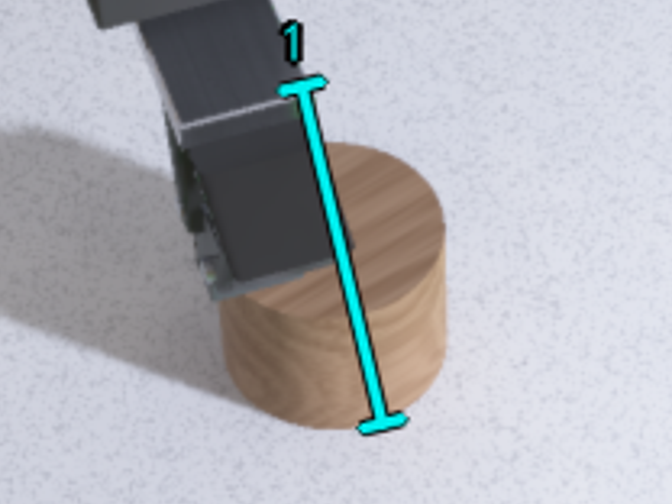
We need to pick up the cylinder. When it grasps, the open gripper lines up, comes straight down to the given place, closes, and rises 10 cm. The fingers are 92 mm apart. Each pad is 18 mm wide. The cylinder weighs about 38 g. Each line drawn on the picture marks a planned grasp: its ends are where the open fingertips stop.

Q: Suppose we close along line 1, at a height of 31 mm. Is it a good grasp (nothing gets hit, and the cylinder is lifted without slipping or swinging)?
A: Yes.
